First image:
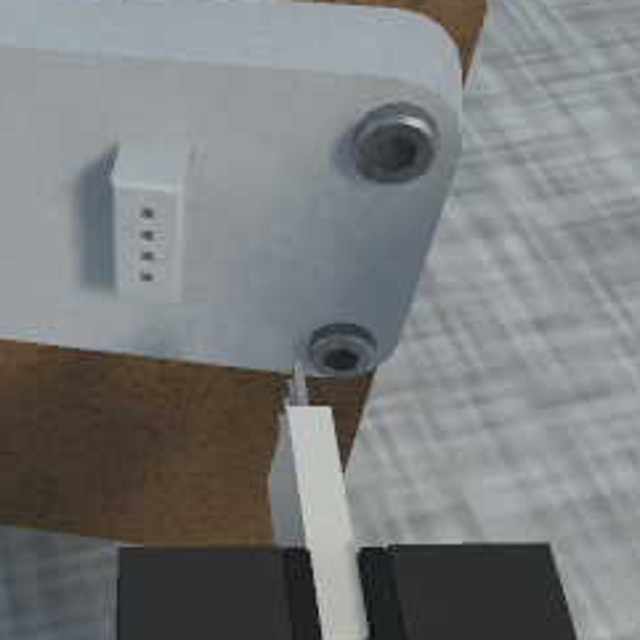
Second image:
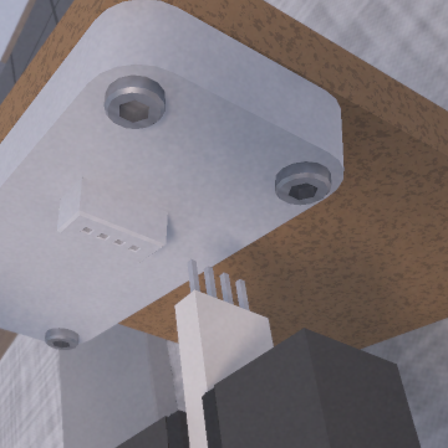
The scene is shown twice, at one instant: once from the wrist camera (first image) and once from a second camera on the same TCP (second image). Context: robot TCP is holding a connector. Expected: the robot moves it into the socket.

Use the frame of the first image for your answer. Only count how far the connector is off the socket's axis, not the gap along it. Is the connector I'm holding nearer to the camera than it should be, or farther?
It's farther than it should be.
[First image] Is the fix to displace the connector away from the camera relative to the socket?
No
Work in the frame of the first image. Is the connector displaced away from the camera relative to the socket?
Yes
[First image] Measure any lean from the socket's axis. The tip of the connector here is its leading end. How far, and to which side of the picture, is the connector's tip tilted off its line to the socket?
11° to the left
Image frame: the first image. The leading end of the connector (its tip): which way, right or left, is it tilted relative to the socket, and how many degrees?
Left, 11°
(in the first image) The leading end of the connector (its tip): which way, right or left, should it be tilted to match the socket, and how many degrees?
Right, 11°
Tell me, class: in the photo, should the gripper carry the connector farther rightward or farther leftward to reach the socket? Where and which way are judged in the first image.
It should carry it farther leftward.
